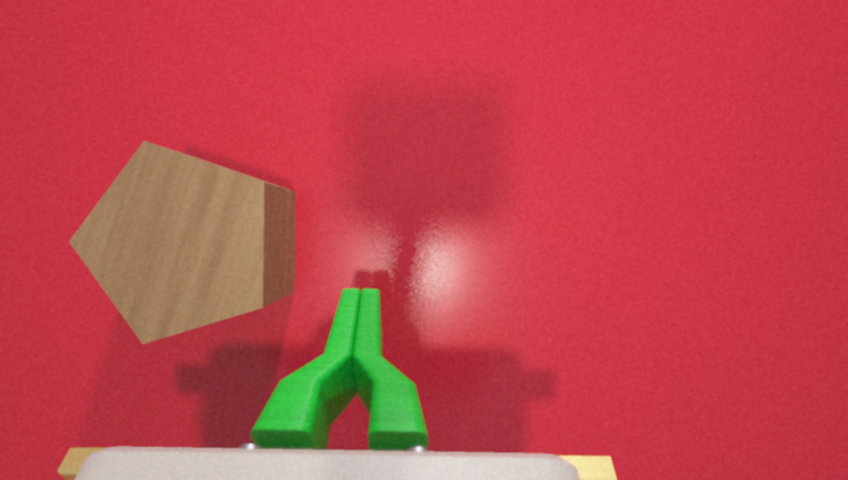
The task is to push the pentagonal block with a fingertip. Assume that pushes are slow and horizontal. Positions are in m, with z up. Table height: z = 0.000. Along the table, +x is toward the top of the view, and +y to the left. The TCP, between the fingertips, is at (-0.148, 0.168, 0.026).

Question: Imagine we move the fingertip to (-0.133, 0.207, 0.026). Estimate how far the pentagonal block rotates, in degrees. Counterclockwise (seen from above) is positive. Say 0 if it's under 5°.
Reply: 0
